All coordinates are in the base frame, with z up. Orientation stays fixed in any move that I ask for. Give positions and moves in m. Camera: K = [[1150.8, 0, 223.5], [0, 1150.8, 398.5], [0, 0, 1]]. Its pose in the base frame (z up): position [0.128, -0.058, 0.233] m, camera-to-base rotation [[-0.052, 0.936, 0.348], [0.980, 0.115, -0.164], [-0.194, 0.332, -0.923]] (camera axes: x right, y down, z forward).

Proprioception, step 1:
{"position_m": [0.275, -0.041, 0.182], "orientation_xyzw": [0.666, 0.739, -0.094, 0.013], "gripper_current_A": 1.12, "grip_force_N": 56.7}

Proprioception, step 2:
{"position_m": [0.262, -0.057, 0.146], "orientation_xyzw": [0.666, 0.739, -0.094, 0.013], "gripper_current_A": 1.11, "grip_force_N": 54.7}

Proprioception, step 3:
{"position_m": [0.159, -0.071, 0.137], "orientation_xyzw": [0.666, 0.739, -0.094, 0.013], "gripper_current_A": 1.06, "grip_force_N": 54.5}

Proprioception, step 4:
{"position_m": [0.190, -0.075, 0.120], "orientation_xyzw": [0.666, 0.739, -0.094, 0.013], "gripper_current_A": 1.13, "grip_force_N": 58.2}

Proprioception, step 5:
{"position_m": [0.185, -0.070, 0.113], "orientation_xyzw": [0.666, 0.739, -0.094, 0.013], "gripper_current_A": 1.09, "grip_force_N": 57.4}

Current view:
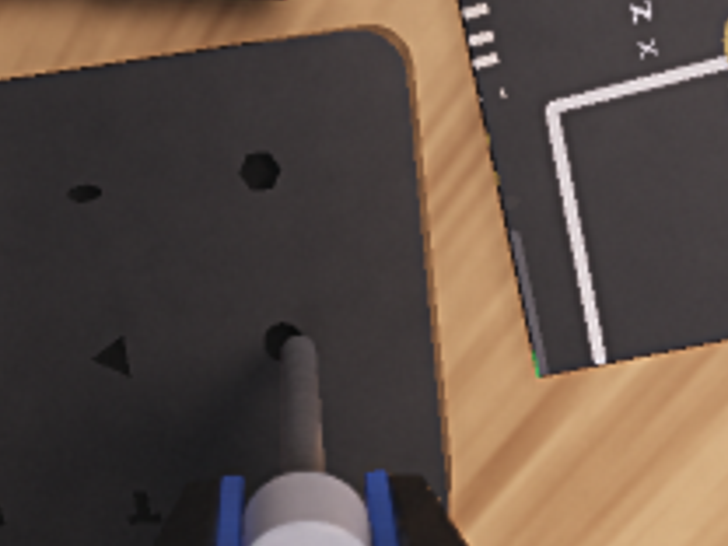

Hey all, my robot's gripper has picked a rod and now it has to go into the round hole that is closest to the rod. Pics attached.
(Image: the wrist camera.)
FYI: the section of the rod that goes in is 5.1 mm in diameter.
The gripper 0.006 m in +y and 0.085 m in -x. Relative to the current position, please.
[-0.085, 0.006, 0.000]
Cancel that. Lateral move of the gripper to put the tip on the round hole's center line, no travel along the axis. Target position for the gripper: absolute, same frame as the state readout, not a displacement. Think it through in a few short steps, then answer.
Now at [0.185, -0.070, 0.113]
Move by [0.001, -0.003, 0.000]
x: 0.185 + 0.001 = 0.186
y: -0.070 - 0.003 = -0.073
z: 0.113 + 0.000 = 0.113
Answer: [0.186, -0.073, 0.113]
